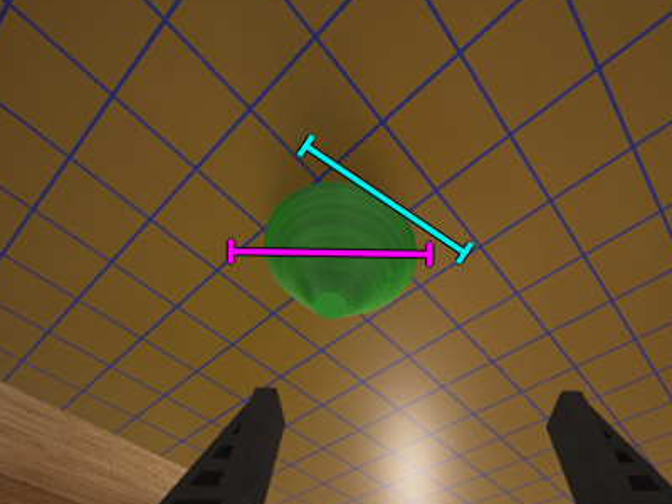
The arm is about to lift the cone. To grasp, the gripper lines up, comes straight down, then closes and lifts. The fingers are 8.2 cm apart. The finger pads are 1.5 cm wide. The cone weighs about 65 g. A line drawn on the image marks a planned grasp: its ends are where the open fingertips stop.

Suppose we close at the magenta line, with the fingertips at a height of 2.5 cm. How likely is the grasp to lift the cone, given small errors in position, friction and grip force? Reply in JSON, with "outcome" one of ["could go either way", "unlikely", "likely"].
{"outcome": "unlikely"}
